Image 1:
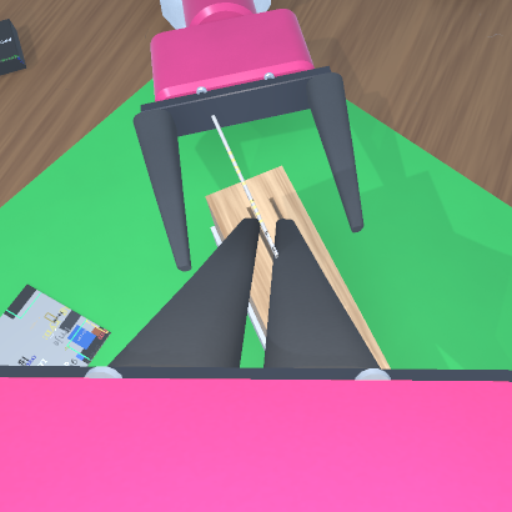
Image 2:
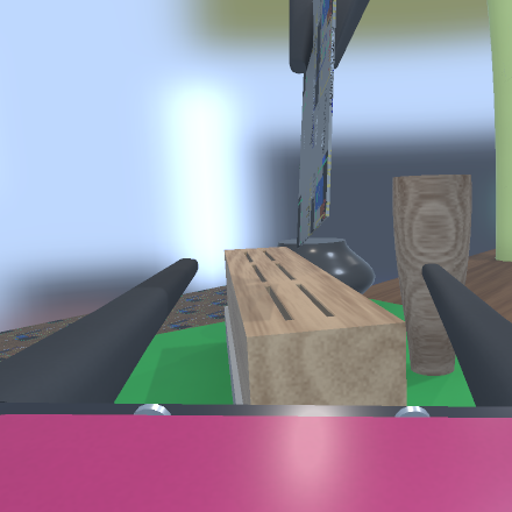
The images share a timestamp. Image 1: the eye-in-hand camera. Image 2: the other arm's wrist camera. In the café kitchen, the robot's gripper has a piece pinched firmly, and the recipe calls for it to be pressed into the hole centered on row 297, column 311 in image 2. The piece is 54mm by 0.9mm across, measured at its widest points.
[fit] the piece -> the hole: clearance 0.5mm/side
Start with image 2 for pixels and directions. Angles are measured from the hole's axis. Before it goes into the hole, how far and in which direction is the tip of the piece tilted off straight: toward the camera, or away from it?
15.2° toward the camera
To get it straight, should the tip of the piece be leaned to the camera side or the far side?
Lean it 15.2° to the far side.
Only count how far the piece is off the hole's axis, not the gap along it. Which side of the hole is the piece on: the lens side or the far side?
the far side
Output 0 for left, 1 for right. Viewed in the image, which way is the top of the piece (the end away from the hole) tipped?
1
